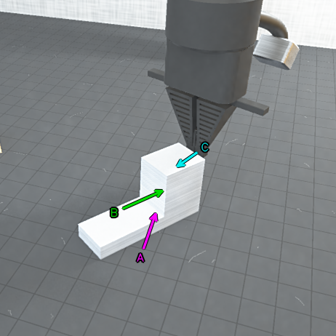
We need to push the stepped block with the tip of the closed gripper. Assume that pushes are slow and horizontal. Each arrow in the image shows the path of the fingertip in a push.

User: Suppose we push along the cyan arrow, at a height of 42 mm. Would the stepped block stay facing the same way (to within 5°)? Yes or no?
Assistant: Yes
